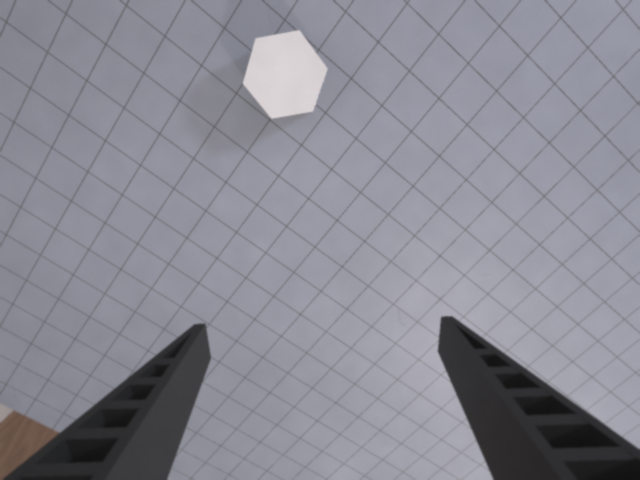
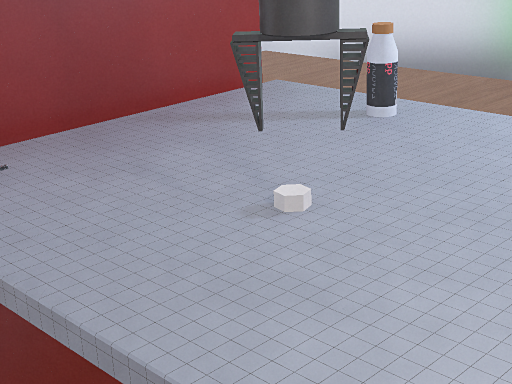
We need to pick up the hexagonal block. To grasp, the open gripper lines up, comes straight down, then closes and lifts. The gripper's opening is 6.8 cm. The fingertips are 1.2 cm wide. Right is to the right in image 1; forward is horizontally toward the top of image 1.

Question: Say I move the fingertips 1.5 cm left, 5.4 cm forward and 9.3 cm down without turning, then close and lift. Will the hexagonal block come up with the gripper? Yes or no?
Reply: No
